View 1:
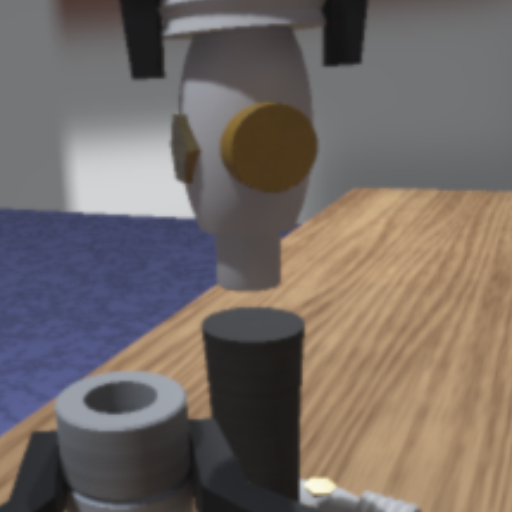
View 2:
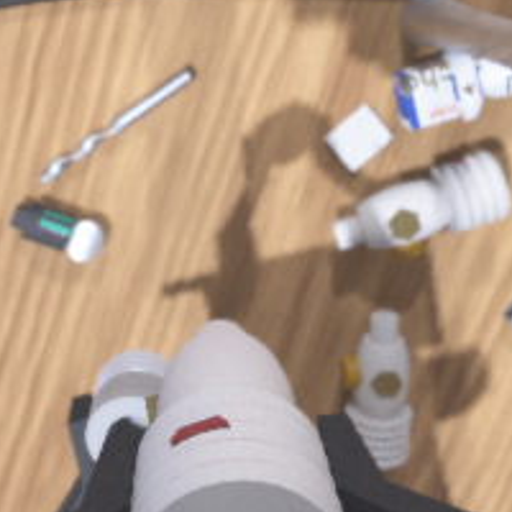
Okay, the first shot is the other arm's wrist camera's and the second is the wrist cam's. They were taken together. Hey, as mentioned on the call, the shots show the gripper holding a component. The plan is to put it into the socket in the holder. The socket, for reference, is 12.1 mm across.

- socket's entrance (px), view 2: (132, 438)
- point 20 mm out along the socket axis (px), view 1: (110, 279)
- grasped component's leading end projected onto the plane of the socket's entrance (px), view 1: (251, 333)
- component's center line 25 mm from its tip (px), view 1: (245, 150)
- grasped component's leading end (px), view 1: (249, 283)
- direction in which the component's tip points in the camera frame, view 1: [0.07, 0.98, 0.20]
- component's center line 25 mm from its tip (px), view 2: (225, 405)
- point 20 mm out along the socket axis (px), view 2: (125, 494)
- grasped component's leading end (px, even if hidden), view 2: (219, 345)
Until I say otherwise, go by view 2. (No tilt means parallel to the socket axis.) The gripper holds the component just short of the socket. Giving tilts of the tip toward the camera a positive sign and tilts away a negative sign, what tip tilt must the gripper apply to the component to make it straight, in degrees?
+3°
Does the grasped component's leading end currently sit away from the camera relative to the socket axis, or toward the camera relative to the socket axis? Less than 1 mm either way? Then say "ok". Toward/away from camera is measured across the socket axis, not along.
toward
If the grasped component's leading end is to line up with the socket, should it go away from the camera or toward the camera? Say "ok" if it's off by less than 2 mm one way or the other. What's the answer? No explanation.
away
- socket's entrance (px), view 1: (120, 396)
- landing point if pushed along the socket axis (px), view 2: (218, 324)
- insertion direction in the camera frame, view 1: [0.08, 0.97, 0.24]
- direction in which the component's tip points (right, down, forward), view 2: [-0.02, -0.29, 0.96]
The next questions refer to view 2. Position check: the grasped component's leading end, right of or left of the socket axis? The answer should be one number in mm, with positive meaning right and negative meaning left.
18
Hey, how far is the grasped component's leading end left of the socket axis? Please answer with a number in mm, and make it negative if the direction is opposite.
-18
